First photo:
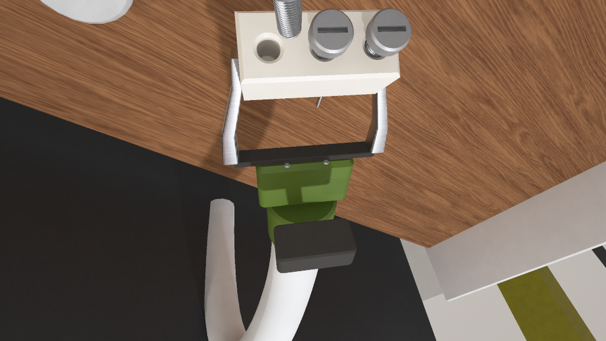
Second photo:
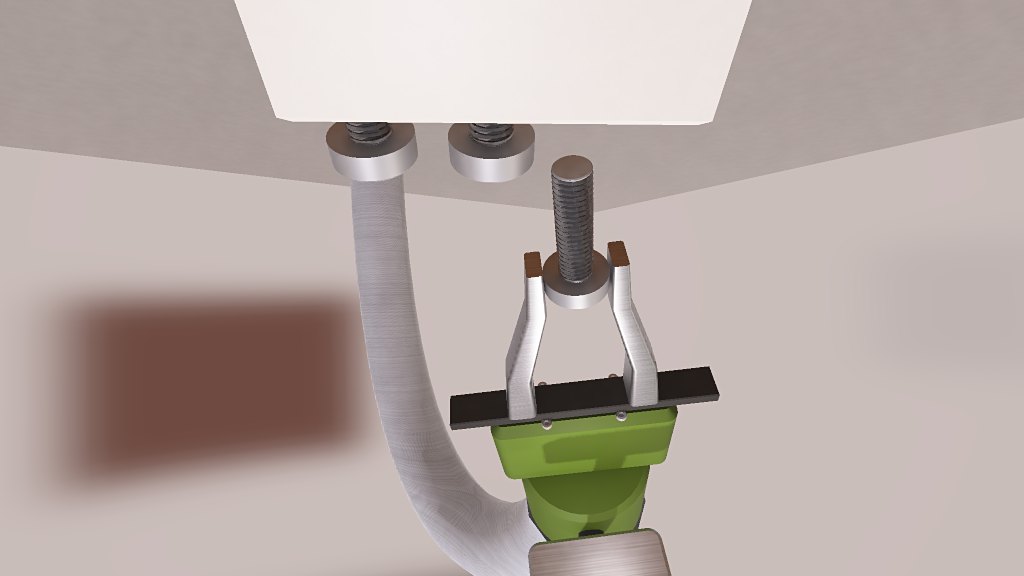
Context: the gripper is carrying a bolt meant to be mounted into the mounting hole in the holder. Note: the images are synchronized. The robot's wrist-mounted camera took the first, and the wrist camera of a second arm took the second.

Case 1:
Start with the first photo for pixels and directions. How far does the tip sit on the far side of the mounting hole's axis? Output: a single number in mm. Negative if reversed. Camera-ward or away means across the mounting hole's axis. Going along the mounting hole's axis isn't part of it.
2.6
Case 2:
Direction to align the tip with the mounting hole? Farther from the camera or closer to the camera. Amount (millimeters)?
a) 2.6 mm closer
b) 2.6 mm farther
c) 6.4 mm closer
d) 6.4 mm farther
a
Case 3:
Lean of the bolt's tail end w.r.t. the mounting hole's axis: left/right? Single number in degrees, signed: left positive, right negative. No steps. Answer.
7
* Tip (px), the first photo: (289, 27)
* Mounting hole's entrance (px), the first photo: (268, 48)
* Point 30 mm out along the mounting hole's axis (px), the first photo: (270, 22)
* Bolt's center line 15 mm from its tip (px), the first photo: (288, 11)
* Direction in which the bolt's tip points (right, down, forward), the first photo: [-0.01, 0.01, 1.00]
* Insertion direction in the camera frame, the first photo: [-0.14, 0.00, 0.99]
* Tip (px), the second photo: (571, 166)
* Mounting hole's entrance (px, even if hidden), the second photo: (619, 88)
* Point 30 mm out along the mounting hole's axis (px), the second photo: (602, 188)
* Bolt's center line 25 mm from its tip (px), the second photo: (574, 232)
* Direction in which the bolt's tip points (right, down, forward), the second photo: [-0.12, -0.65, -0.75]
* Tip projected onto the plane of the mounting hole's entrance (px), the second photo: (581, 87)
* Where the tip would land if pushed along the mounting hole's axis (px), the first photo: (285, 46)
